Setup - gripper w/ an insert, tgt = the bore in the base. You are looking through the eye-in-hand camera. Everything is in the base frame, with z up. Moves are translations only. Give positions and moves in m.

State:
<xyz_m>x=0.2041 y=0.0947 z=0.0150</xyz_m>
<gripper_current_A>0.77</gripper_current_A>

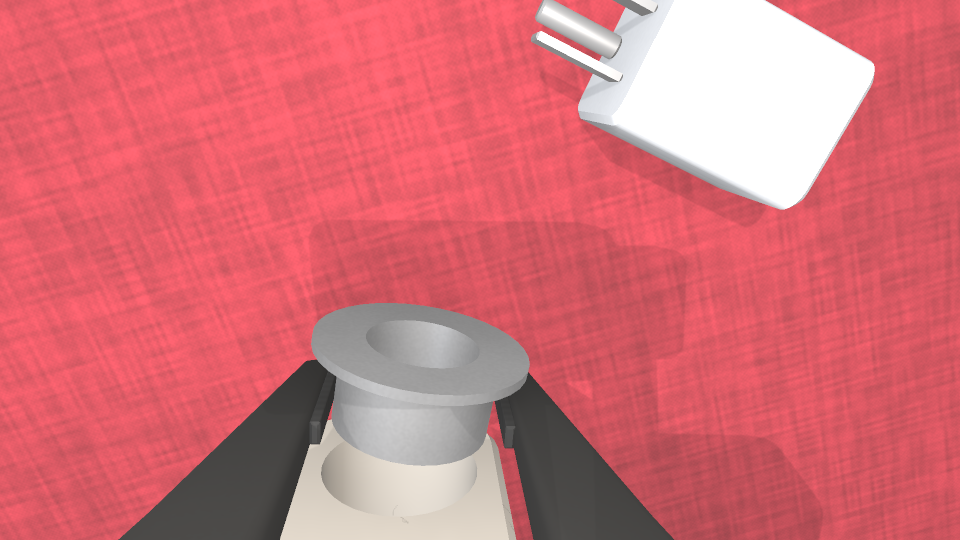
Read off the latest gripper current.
0.77 A

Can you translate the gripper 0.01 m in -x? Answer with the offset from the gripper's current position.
x=-0.0100 y=0.0000 z=0.0000
